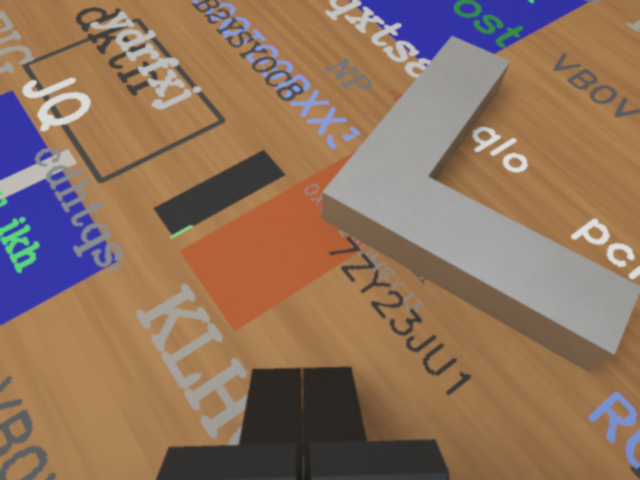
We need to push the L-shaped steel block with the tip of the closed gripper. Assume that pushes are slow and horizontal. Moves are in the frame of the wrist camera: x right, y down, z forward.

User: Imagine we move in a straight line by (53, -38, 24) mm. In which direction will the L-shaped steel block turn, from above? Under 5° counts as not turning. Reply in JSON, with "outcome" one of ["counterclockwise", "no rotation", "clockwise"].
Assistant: {"outcome": "counterclockwise"}
